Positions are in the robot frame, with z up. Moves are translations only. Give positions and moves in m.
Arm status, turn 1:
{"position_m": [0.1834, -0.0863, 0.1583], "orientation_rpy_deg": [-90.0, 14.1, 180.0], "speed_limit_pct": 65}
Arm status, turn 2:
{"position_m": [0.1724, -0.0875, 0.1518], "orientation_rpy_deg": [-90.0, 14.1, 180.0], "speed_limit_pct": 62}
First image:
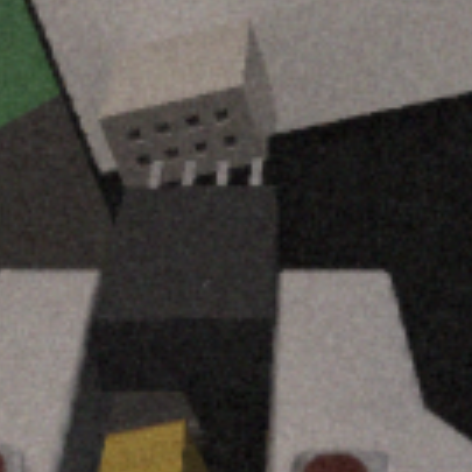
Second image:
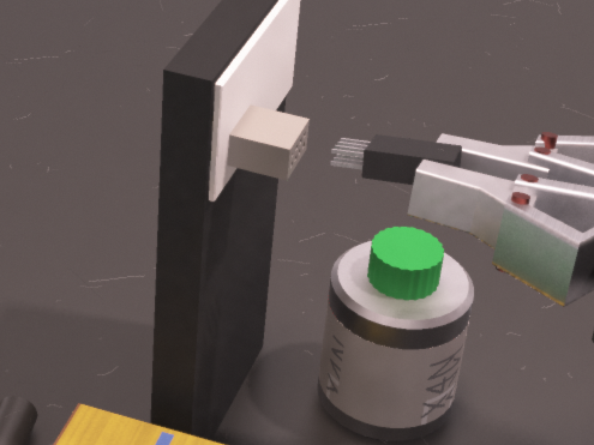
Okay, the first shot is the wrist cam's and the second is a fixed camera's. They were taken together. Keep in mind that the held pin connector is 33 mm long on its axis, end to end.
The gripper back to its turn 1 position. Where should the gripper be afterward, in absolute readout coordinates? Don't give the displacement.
[0.1834, -0.0863, 0.1583]
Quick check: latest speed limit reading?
62%
